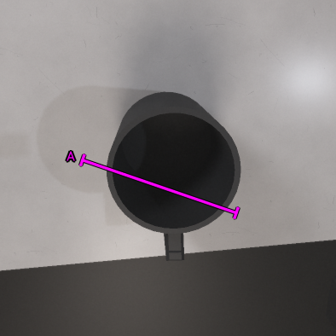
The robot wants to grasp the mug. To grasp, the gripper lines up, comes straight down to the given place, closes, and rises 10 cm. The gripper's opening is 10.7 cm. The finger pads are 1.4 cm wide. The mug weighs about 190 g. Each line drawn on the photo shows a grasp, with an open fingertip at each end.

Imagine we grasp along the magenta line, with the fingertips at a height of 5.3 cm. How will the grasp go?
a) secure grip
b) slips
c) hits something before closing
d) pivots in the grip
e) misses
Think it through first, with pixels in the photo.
Open fingertips: (82, 160) and (236, 212)
Way in: clear.
The fingers overlap it by 2.2 cm from their tips.
Width at the pads: 7.1 cm
Once gripped, the pads press on it about 20° from head-on.
Weight: about 190 g
Center of mass: (168, 159), 1.3 cm horizontally from the middle of where it's gripped
The pads can hold that.
Answer: a
